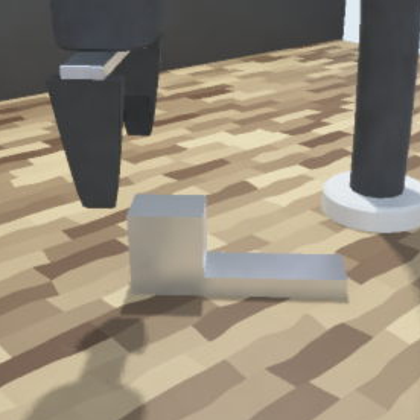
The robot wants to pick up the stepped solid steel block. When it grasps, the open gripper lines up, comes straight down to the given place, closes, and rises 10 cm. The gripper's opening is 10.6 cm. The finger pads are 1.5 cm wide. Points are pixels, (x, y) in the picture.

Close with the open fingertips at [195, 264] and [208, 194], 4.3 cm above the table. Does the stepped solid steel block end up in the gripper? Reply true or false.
true
